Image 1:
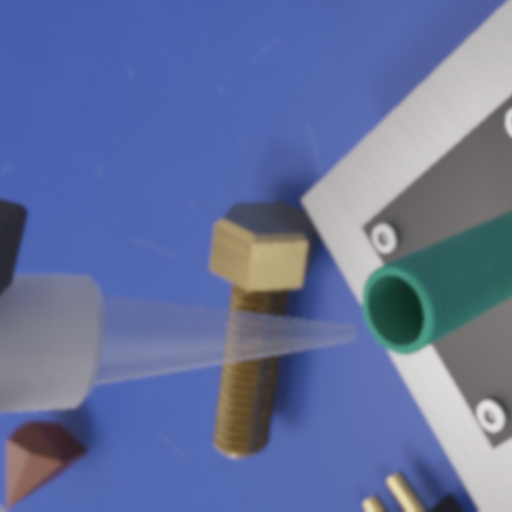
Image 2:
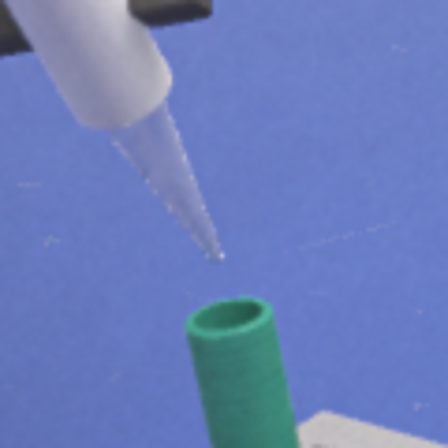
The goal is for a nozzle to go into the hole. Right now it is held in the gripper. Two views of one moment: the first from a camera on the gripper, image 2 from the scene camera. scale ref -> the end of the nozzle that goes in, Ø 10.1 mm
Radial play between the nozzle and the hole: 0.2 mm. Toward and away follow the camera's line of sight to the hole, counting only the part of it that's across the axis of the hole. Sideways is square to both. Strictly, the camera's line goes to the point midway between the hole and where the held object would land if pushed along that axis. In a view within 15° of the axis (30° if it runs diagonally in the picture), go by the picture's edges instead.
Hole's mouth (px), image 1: (395, 310)
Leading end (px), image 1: (352, 333)
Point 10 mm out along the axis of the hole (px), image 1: (350, 333)
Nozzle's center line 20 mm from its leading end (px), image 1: (214, 336)
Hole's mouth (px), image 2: (228, 315)
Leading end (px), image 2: (217, 258)
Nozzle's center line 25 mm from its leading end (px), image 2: (153, 146)
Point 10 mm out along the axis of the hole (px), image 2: (215, 256)
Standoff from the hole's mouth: 10 mm
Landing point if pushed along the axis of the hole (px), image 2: (229, 314)
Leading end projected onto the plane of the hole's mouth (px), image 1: (395, 311)
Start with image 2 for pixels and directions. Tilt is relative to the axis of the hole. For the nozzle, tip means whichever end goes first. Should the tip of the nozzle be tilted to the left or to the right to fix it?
The tip should be tilted to the left.
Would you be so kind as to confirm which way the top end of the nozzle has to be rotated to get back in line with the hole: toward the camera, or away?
Away
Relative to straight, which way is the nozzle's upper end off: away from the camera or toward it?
Its upper end is off toward the camera.
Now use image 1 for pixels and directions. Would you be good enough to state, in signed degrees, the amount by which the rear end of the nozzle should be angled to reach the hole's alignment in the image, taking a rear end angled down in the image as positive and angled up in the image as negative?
+21°
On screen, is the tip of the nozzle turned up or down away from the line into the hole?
down
